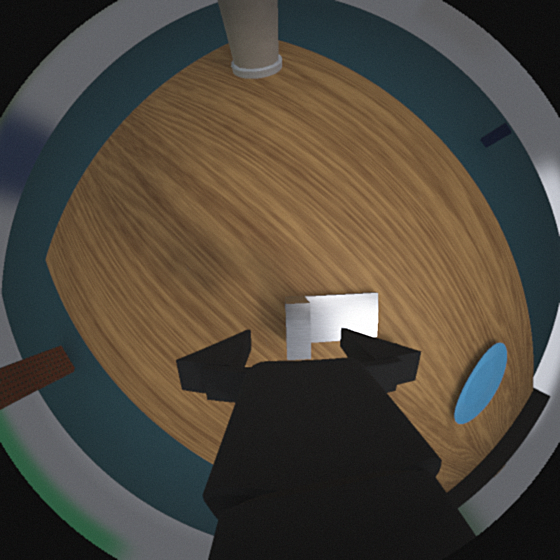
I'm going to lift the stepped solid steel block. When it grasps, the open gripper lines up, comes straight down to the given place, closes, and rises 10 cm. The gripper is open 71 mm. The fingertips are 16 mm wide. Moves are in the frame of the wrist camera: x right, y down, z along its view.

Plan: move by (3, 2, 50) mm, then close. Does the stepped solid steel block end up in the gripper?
Yes.

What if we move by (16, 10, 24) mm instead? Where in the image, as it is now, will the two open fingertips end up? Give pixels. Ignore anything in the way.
(272, 342) and (348, 338)

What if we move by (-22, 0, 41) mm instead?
(235, 326) and (307, 326)

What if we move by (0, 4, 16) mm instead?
(253, 337) and (334, 335)
